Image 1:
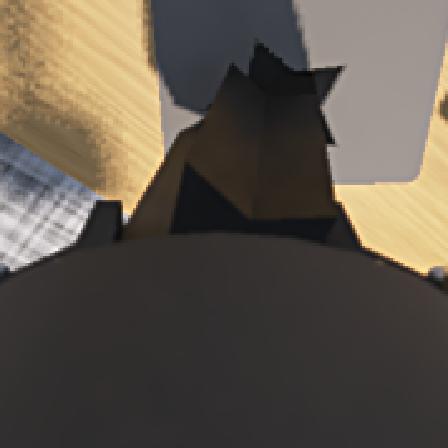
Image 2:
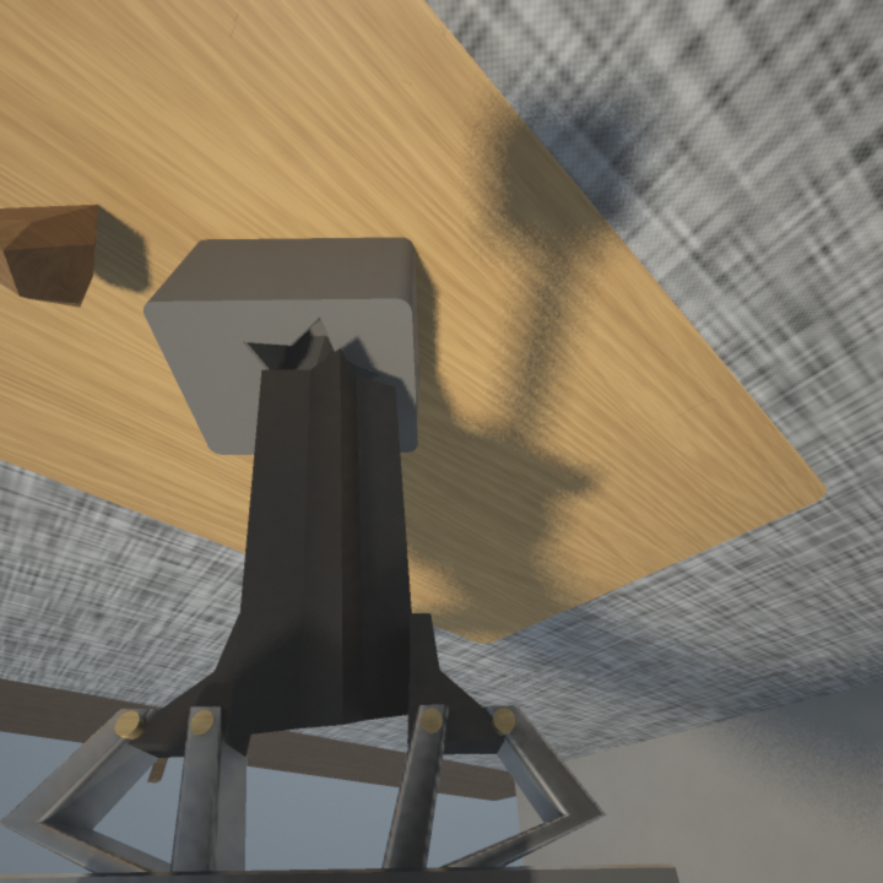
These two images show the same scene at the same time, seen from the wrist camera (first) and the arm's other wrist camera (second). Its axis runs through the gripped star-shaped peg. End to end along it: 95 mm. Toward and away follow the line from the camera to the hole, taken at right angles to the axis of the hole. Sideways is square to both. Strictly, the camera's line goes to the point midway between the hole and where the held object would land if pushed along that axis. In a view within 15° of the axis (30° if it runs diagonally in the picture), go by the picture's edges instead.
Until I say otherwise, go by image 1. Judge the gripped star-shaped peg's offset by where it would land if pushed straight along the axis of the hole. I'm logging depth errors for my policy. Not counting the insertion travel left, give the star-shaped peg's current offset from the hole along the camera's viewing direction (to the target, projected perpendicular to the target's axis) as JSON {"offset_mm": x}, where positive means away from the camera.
{"offset_mm": 1}

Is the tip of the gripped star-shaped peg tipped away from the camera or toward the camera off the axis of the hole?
away

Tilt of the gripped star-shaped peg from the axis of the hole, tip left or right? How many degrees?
right, 3.1 deg

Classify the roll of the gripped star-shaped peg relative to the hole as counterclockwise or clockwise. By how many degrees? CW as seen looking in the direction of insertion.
clockwise, 1.4 deg

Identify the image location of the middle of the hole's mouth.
[278, 108]

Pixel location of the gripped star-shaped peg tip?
[252, 135]

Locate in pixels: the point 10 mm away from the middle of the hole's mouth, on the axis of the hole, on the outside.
[280, 126]

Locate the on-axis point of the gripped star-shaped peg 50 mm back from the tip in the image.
[242, 192]

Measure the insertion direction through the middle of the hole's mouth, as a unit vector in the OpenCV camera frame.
[0.01, -0.64, 0.76]

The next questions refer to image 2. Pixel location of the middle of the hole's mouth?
[310, 376]

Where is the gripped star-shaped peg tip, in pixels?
[328, 390]

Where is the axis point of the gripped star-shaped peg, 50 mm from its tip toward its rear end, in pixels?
[327, 539]

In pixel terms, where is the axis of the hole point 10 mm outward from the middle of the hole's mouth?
[305, 394]

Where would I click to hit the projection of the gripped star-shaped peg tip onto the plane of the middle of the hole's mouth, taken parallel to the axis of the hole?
[333, 370]

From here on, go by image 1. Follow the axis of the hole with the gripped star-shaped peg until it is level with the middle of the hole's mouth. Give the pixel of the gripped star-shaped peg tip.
[251, 115]
